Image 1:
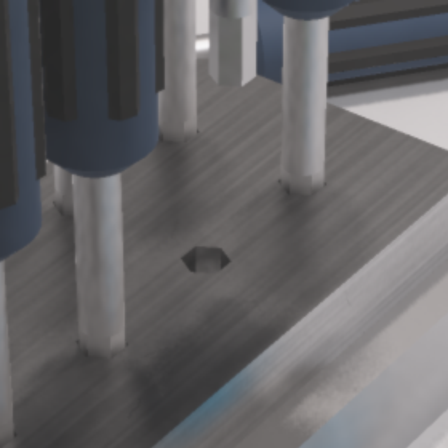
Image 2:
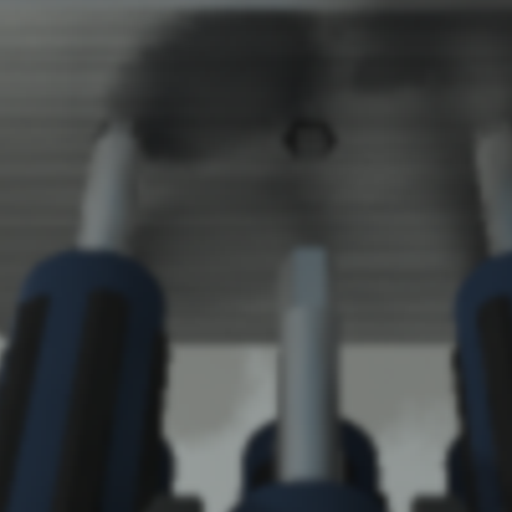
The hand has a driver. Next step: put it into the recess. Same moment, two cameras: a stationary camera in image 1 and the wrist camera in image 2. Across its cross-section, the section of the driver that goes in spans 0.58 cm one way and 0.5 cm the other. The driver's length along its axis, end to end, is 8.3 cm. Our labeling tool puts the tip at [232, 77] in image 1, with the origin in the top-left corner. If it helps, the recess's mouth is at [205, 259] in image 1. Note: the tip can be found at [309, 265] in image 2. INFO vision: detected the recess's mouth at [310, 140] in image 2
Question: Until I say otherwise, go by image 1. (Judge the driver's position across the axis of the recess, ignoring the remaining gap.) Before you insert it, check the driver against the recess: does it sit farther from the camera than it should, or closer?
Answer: Closer
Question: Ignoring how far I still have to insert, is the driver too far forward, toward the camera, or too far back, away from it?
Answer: It's too far forward.
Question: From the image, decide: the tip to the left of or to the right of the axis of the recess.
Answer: Right
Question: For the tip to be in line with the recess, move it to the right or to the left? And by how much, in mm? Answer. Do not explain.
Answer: Left, 3.3 mm
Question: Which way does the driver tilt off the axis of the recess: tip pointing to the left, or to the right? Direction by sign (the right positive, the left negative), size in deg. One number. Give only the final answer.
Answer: 0
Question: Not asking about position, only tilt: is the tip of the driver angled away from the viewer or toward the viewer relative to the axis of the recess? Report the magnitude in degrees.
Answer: 0°
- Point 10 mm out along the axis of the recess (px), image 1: [205, 196]
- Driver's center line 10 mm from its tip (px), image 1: [232, 5]
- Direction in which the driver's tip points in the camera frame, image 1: [-0.02, 0.76, 0.65]
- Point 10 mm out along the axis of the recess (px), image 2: [310, 189]
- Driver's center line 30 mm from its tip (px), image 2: [308, 478]
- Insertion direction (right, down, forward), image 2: [0.00, -0.55, 0.83]
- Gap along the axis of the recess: 29.2 mm
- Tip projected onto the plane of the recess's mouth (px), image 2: [309, 111]
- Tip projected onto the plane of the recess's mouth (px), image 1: [231, 270]
